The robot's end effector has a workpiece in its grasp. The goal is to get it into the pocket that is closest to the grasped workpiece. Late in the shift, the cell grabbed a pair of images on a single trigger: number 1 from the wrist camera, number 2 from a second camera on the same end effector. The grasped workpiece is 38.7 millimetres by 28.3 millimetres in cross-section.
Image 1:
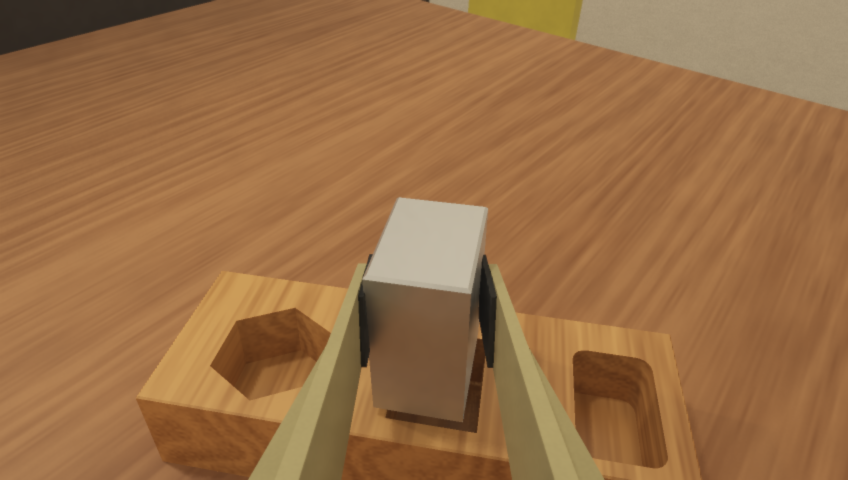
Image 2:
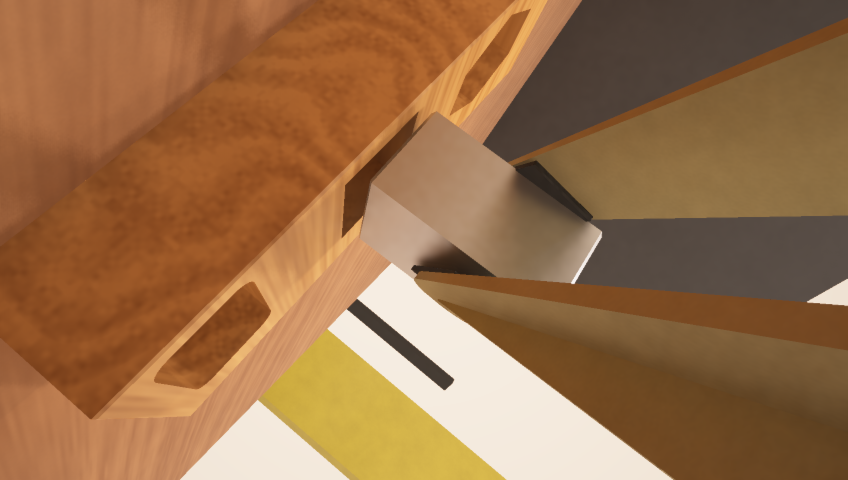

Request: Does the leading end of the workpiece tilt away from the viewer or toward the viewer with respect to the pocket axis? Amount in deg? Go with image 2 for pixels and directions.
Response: 1 degree toward
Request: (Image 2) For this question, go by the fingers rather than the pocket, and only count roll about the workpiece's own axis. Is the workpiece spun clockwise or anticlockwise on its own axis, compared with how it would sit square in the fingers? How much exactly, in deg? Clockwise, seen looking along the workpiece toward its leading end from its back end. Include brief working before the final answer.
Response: Across its leading end, its midline runs from [364, 210] to [418, 148]
Square in the fingers, that would run from [364, 213] to [419, 145]
So it's rolled about 11° clockwise
Answer: 11 degrees clockwise
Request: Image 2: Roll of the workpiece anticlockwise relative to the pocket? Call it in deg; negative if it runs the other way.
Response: -2
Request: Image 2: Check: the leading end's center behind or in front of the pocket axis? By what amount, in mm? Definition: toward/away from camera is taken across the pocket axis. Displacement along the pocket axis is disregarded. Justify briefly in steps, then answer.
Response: Image 2: leading end at [392, 178], pocket at [376, 180]
Image 1: leading end at [429, 368], pocket at [439, 376]
Let g be the gap along the axis, d the offset away from image 2's camera, and s the offset downward in image 2
s ≈ -3.4 mm
In image 2 it looks 3.1 mm out along the axis: 0.98 g + 0.22 d = 3.1
In image 1 it looks 2.1 mm out along the axis: 0.63 g + 0.73 d + 0.25 s = 2.1
Solving: g = 2.8 mm, d = 1.6 mm
Answer: 1.6 mm behind
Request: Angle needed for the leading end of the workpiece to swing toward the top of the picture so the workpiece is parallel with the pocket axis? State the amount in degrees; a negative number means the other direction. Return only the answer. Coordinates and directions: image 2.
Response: 2
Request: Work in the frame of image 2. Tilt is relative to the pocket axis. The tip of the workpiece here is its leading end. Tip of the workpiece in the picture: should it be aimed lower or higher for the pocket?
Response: higher
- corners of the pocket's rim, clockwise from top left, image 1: [408, 328], [487, 339], [476, 433], [385, 418]
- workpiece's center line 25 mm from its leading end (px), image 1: [429, 315]
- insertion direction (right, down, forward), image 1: [-0.03, 0.79, 0.61]
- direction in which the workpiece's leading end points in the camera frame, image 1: [0.00, 0.79, 0.61]
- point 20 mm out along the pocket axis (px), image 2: [430, 224]
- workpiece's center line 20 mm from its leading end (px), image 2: [447, 219]
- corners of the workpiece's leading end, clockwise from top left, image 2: [431, 113], [408, 177], [359, 233], [370, 179]
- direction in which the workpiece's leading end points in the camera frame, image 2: [-0.80, -0.60, 0.07]
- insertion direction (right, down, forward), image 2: [-0.78, -0.63, 0.08]
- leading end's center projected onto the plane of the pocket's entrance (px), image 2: [384, 172]
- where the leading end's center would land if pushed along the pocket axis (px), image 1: [428, 374]
